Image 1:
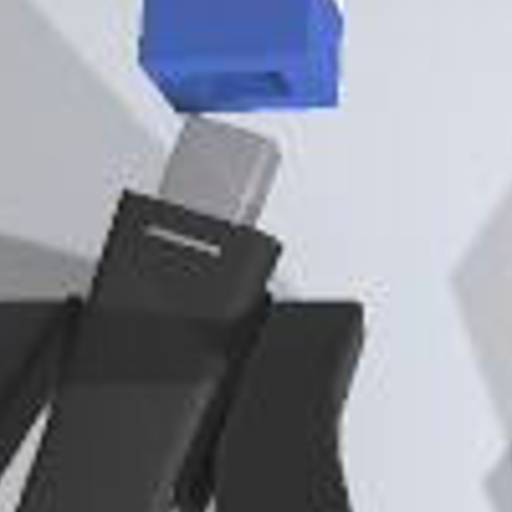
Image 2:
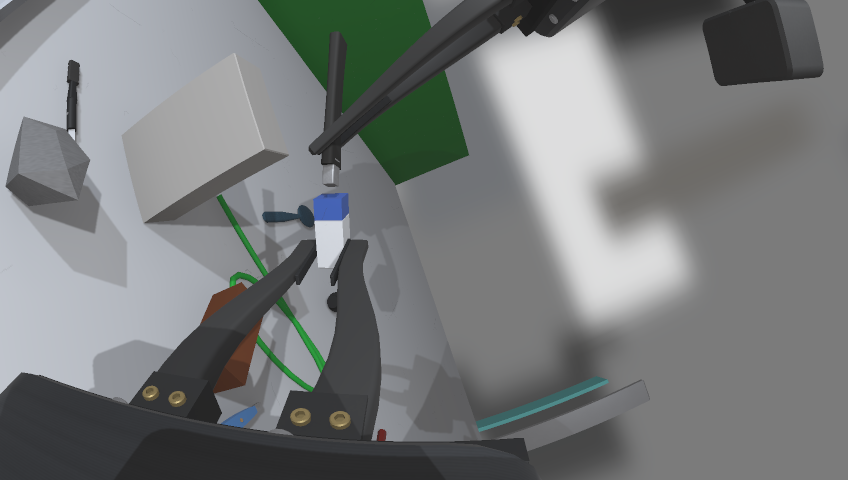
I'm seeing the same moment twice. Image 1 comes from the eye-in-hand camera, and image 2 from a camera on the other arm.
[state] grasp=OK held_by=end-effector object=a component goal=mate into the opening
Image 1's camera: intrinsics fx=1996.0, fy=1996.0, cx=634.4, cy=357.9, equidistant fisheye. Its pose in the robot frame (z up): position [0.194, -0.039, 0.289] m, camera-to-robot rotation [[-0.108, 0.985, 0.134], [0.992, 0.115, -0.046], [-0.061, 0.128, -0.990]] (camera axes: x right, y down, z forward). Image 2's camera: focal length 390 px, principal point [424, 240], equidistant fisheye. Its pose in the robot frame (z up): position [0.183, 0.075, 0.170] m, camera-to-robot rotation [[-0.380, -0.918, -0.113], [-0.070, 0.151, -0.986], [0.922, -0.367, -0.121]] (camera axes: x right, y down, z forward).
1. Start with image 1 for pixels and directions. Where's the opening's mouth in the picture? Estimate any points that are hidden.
[239, 85]
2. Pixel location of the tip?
[235, 134]
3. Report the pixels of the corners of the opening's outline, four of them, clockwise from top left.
[183, 75], [278, 69], [294, 95], [201, 99]
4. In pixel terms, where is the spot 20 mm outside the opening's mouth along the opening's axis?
[223, 308]
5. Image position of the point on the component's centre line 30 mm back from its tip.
[109, 465]
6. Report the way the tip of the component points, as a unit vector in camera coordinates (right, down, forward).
[0.31, -0.93, 0.22]
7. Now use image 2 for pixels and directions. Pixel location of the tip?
[330, 185]
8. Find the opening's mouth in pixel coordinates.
[331, 195]
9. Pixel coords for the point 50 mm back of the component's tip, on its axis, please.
[335, 76]
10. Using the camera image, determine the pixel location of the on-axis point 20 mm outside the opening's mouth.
[329, 148]
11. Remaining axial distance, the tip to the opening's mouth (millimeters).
4.6 mm
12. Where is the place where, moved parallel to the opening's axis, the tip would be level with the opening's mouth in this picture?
[331, 195]
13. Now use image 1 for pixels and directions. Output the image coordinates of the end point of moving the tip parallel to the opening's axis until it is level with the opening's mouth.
[239, 85]
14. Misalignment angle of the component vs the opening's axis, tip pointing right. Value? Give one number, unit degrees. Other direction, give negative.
17
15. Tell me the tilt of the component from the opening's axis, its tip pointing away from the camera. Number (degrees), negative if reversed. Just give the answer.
-6
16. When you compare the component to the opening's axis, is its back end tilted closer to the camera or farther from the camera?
Farther
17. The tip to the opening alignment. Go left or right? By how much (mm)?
0.0 mm
